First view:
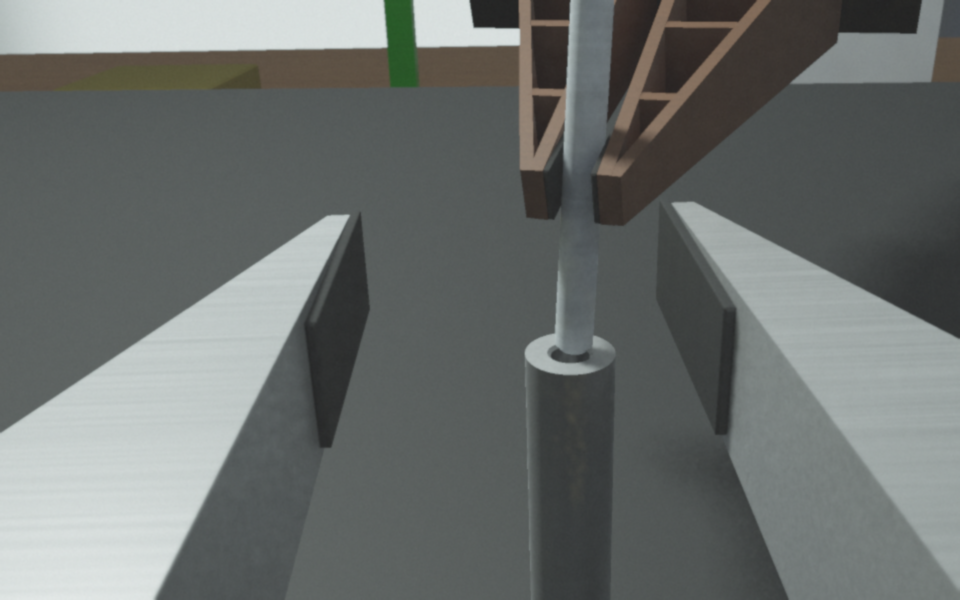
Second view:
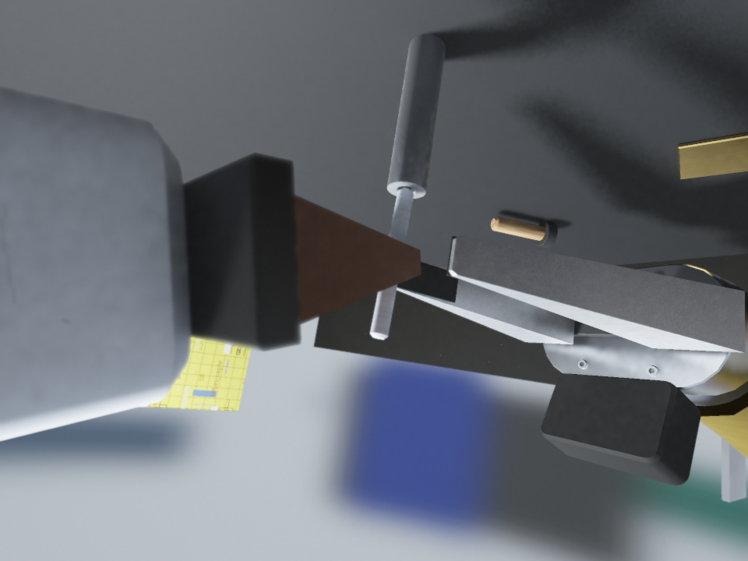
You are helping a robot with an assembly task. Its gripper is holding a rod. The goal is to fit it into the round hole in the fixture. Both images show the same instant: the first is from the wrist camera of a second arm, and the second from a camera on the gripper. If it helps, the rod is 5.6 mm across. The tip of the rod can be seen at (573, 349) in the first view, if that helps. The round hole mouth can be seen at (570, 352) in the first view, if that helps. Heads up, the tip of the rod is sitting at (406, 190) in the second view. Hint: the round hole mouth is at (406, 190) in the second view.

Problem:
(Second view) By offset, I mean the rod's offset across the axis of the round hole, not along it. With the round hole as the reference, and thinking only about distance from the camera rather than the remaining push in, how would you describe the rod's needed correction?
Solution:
Further from the camera
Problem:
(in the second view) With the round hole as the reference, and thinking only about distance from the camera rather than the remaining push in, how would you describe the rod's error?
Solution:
Closer to the camera than the target
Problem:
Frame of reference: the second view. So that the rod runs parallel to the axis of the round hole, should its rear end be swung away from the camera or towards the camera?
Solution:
Away
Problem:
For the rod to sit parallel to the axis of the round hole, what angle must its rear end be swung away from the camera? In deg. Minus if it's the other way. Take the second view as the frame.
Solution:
+5
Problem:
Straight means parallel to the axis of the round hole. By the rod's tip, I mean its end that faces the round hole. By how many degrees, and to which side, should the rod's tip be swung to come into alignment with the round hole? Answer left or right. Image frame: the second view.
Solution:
2 degrees, left
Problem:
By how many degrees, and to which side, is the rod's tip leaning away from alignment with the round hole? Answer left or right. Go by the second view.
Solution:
2 degrees, right
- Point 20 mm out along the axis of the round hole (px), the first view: (569, 225)
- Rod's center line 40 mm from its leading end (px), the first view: (588, 75)
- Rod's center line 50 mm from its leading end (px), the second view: (379, 334)
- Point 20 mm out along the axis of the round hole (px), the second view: (398, 246)
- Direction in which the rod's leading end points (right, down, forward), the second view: [0.19, -0.95, 0.26]
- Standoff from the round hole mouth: 0.3 mm
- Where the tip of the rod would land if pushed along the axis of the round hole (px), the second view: (406, 189)
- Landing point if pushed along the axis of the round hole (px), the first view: (573, 351)
